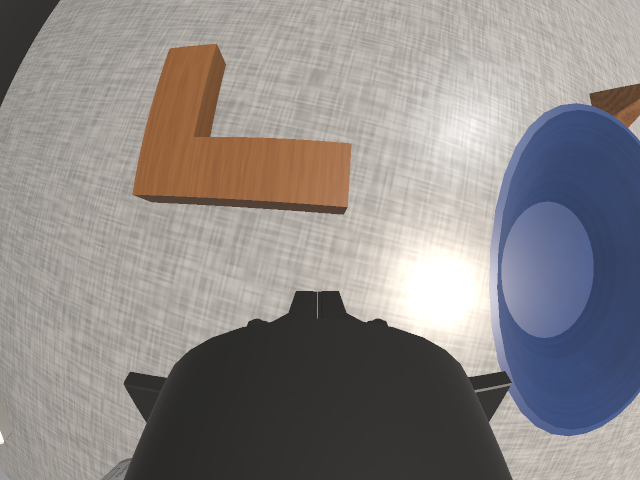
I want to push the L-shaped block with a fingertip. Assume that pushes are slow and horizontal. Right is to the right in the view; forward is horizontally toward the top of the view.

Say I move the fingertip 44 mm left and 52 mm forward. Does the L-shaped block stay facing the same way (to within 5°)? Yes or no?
Yes
